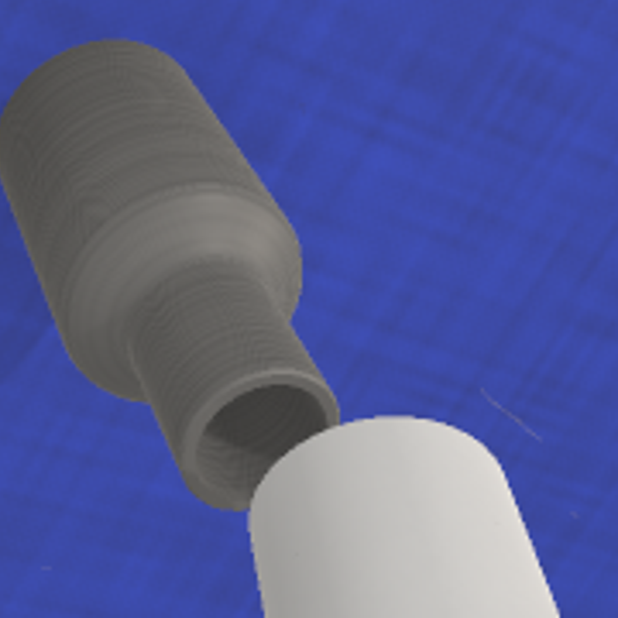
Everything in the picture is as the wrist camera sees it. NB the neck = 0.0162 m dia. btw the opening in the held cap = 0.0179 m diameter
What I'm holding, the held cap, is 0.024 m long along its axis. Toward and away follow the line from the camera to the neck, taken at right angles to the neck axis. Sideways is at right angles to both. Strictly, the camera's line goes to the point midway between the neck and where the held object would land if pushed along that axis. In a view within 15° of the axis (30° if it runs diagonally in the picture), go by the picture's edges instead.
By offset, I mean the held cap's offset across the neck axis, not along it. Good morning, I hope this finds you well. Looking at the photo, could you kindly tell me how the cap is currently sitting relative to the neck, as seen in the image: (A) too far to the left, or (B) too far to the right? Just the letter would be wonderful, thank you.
B
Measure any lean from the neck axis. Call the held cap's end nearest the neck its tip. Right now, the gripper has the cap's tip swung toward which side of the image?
Right
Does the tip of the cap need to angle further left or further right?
Further left
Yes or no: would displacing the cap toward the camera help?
No
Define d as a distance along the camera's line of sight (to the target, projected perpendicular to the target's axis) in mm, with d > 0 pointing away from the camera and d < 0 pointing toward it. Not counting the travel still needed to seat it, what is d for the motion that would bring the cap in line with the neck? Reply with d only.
2.5
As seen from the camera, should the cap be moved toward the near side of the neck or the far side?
far
